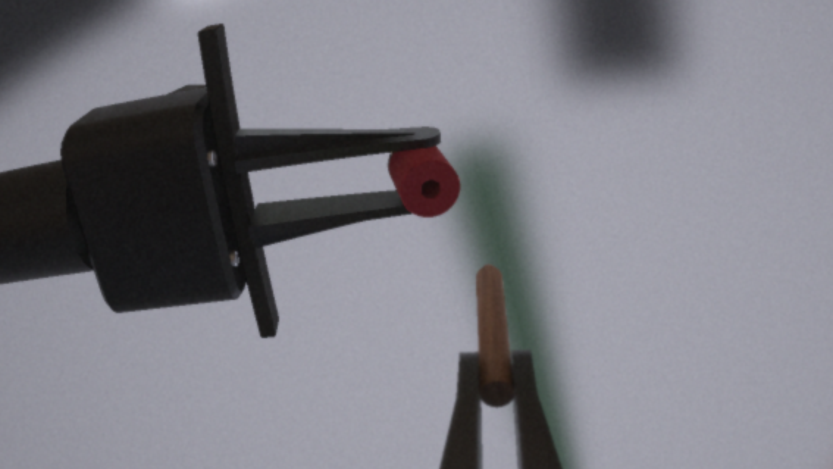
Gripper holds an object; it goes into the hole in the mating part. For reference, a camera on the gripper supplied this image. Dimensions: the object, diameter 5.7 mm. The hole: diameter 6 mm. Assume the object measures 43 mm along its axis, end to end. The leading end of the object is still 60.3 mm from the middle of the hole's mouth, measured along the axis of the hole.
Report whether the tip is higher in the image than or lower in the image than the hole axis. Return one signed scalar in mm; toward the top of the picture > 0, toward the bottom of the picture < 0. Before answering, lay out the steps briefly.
Tip at [488, 270], hole at [430, 189]
Gap along the axis ≈ 60.3 mm
Pushed straight in, it lands at [429, 177]
Its miss has a component of 12.6 px toward the top of the picture
Scale that way ≈ 3.11 px/mm
Offset = 12.6 / 3.11 = 4.1 mm
Answer: 4.1

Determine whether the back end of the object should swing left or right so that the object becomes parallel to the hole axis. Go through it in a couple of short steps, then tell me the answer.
Tip at [488, 270]
30 mm back along its center line: [494, 348]
If it were straight, that would be at [536, 345]
The difference has a component of 40.9 px left
At about 5.27 px/mm, that's 40.9 / 5.27 = 7.8 mm
Its back end leans asin(7.8 / 30) = 15° that way, so its tip points right
Answer: Right
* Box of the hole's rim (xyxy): [421, 180, 440, 198]
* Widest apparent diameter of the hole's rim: 20 px
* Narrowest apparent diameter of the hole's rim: 18 px
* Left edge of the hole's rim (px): [421, 191]
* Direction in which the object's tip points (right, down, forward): [-0.04, -0.49, 0.87]
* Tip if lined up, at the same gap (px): [489, 286]
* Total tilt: 15 deg
